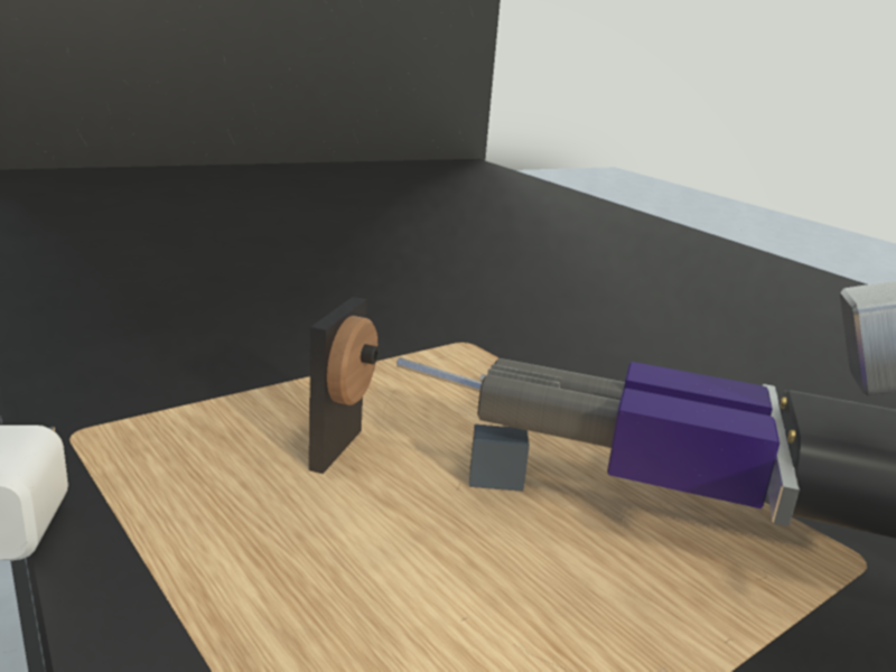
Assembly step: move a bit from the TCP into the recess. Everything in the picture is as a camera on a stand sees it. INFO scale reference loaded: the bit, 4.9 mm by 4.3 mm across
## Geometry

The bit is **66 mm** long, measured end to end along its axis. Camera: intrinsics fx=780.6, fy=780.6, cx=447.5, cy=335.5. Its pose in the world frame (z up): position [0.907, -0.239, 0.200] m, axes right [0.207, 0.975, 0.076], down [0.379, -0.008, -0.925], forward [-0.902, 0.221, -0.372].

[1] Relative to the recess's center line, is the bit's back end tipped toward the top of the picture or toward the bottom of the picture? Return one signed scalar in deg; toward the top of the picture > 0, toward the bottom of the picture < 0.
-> -5.4

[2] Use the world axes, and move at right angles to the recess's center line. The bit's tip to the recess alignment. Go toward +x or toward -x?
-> +x

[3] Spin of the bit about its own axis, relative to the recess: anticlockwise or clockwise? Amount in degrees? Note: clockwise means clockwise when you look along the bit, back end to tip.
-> Hard to tell from this view: somewhere between 36.0° clockwise and 14.0° anticlockwise. I'd look again from closer, or from another side.

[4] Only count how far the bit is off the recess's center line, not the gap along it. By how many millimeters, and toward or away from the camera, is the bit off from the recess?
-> 5.9 mm away from the camera.

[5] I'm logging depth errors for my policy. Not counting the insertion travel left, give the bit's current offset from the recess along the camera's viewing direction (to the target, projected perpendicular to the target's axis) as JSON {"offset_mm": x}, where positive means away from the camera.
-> {"offset_mm": 5.9}

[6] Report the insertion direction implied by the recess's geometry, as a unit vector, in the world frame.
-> [-0.49, -0.87, 0.00]

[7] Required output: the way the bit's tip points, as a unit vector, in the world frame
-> [-0.49, -0.87, 0.10]

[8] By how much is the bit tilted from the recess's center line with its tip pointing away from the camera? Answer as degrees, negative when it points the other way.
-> -2.6

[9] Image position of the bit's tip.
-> (397, 361)

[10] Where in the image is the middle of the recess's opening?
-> (375, 355)

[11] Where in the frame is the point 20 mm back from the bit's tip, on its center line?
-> (437, 374)

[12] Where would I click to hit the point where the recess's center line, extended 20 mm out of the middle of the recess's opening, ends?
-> (416, 363)

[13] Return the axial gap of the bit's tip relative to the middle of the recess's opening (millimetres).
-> 9.2 mm

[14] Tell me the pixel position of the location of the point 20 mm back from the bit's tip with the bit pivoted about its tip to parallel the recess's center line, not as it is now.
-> (438, 370)

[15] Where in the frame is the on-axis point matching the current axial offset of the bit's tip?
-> (394, 359)

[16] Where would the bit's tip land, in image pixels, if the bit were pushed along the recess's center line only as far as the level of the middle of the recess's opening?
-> (379, 358)
